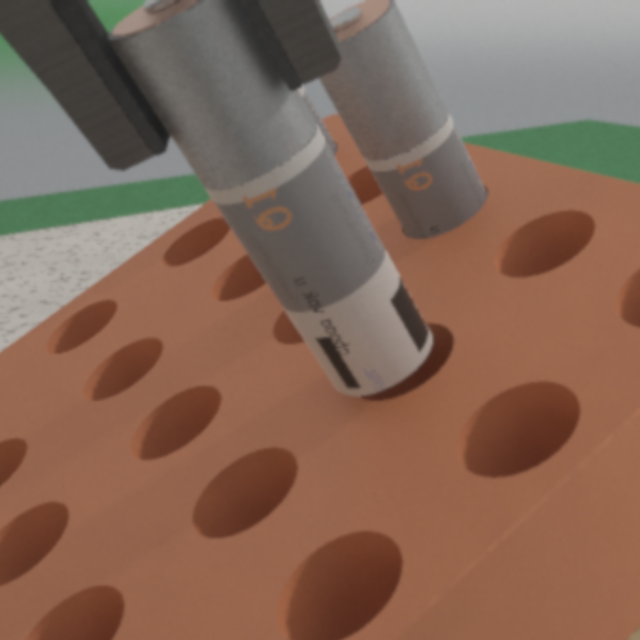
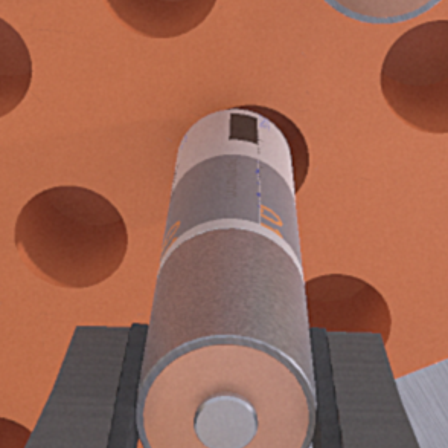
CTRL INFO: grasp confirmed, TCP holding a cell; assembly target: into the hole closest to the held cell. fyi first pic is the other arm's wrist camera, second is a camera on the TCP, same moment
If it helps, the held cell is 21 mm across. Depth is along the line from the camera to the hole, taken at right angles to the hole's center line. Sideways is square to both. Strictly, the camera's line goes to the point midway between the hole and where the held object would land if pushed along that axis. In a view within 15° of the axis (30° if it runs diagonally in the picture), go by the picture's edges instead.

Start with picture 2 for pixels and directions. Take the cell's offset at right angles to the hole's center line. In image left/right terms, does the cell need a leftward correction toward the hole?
No

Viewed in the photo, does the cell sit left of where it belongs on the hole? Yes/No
Yes

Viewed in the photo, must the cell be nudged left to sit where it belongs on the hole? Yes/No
No
